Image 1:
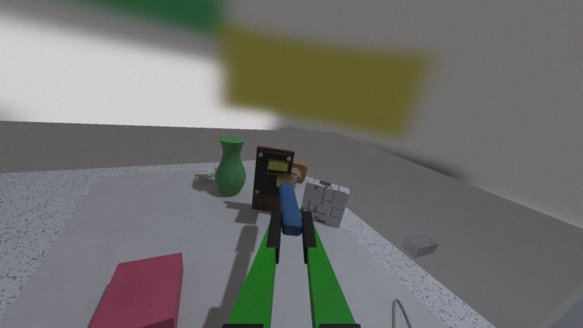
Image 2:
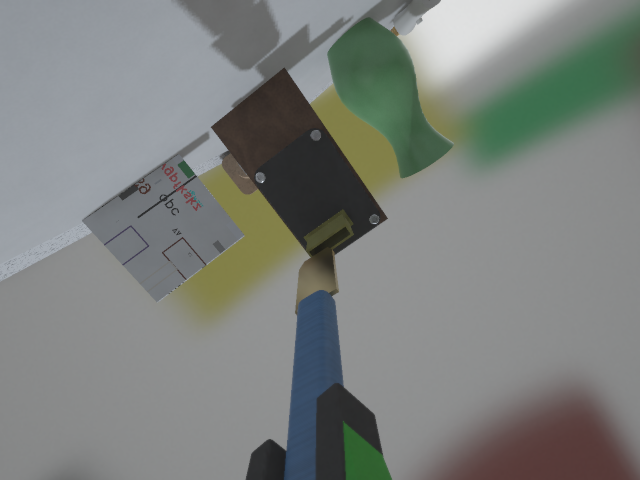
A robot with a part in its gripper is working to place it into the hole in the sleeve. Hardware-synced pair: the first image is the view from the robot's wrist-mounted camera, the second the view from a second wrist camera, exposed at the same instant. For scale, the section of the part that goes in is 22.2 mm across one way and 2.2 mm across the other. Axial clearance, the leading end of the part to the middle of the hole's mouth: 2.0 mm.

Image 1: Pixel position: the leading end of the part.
[284, 173]
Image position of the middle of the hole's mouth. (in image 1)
[276, 172]
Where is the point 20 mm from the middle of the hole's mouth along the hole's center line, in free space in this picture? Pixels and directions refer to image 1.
[275, 178]
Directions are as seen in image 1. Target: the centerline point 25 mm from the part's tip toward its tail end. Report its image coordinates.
[285, 179]
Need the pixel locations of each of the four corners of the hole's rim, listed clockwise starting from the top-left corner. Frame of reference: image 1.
[268, 169], [286, 172], [285, 175], [267, 173]
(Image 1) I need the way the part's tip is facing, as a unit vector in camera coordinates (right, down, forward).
[-0.09, -0.27, 0.96]
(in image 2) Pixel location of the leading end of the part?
[316, 255]
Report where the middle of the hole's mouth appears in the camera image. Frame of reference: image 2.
[329, 243]
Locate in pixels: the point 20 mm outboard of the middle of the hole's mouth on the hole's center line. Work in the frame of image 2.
[330, 253]
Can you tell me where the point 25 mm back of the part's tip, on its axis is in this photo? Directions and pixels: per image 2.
[316, 276]
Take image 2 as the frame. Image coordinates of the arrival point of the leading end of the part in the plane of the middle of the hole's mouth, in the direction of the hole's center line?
[316, 254]
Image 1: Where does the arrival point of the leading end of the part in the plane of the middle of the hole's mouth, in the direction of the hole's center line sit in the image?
[284, 173]
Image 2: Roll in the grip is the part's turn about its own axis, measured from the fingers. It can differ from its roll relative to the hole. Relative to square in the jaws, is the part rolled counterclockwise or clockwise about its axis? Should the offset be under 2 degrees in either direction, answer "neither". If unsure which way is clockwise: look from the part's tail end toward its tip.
clockwise
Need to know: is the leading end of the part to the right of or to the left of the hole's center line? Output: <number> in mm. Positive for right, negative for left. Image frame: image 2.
-7.9
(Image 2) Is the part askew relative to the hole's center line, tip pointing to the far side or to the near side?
near side
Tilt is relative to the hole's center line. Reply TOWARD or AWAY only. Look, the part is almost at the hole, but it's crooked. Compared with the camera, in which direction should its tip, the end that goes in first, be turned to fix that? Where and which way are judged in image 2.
AWAY
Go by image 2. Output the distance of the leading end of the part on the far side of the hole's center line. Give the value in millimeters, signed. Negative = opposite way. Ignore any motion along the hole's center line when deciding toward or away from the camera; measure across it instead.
6.3
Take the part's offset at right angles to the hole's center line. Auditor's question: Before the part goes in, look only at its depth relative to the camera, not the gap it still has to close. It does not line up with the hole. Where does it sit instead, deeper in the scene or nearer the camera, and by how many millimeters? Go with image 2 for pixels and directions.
Deeper in the scene, 6.3 mm
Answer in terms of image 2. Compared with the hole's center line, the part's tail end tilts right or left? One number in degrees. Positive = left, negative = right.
-1
